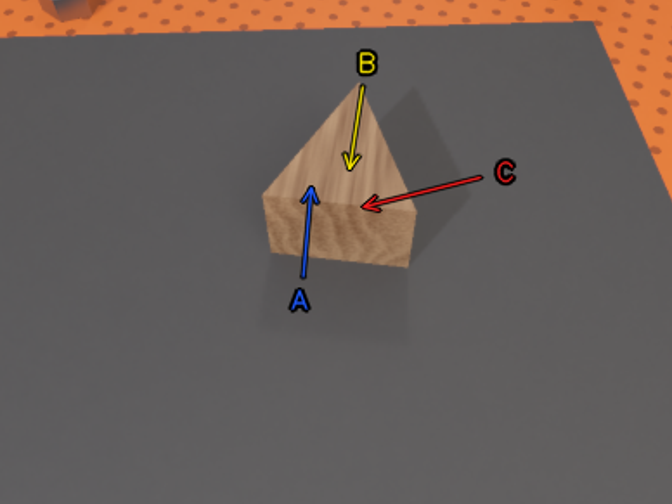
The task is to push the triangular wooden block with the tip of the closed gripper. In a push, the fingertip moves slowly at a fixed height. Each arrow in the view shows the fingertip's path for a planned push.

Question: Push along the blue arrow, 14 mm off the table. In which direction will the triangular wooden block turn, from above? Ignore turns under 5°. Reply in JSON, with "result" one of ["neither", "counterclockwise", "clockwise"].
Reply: {"result": "clockwise"}
